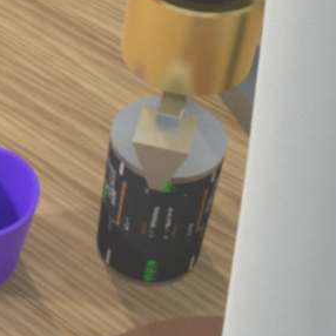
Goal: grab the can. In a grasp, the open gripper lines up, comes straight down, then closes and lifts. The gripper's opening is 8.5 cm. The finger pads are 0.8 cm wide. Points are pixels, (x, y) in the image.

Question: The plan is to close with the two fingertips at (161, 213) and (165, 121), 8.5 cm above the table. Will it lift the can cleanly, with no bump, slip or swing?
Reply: Yes
